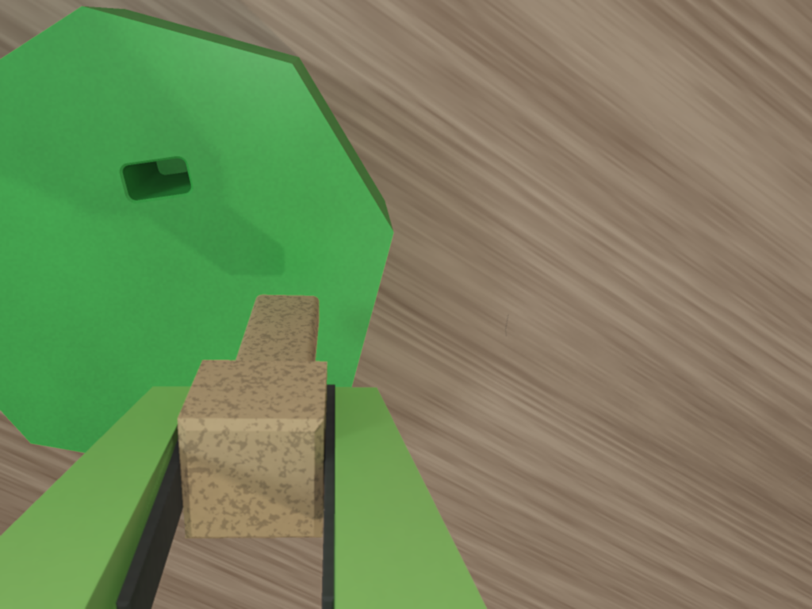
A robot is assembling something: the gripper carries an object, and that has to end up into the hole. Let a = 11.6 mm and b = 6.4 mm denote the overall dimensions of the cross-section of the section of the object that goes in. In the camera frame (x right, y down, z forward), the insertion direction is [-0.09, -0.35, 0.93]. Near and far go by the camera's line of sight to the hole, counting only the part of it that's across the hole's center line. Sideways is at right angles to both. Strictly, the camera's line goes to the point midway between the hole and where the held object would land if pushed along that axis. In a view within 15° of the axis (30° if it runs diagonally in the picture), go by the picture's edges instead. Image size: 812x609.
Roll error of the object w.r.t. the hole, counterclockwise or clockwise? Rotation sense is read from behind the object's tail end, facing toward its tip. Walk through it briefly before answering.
Across its tip, its midline runs from [256, 310] to [319, 311]
Matched to the hole, that would run from [256, 315] to [318, 306]
So it's rolled about 10° clockwise
Answer: Clockwise
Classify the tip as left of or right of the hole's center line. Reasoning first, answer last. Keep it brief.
Tip at [287, 310], hole at [156, 179]
Gap along the axis ≈ 13.6 mm
Pushed straight in, it lands at [291, 286]
Its miss has a component of 168.7 px right
Scale that way ≈ 5.28 px/mm
Offset = 168.7 / 5.28 = 32.0 mm
Answer: Right
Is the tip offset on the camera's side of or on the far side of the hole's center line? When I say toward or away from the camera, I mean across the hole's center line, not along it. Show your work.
Tip at [287, 310], hole at [156, 179]
Gap along the axis ≈ 13.6 mm
Pushed straight in, it lands at [291, 286]
Its miss has a component of 34.2 px away from the camera
Scale that way ≈ 4.88 px/mm
Offset = 34.2 / 4.88 = 7.0 mm
Answer: Far side
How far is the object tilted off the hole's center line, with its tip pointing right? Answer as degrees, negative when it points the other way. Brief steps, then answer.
Tip at [287, 310]
50 mm back along its center line: [257, 457]
If it were straight, that would be at [263, 459]
The difference has a component of 5.7 px left
At about 8.11 px/mm, that's 5.7 / 8.11 = 0.7 mm
Its tail end leans asin(0.7 / 50) = 1° that way, so its tip points right
Answer: +1
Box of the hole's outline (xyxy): [122, 158, 190, 200]
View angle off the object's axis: 21 deg
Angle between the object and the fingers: 1 deg
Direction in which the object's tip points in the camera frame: [-0.08, -0.35, 0.93]
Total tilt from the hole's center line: 1 deg
